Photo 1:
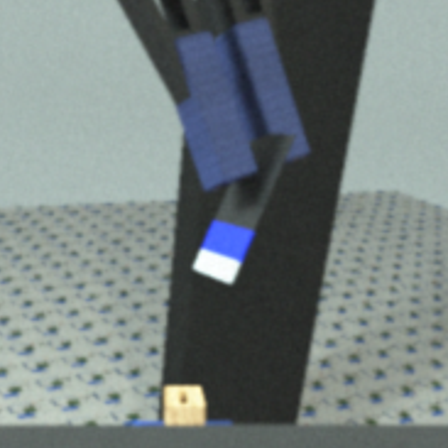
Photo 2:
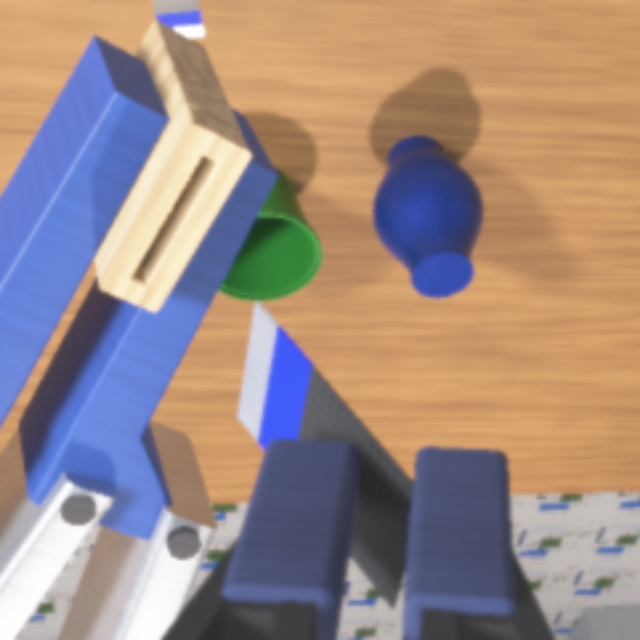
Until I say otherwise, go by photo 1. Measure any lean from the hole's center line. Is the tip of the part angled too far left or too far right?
Too far left

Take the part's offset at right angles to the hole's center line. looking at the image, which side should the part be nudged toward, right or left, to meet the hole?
left

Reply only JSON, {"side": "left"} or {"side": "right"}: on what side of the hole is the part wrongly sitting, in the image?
{"side": "right"}

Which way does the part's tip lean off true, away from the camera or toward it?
Toward

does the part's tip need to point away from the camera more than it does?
yes

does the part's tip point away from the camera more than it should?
no

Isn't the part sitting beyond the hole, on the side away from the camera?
No

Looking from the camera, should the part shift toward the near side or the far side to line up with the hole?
Far side
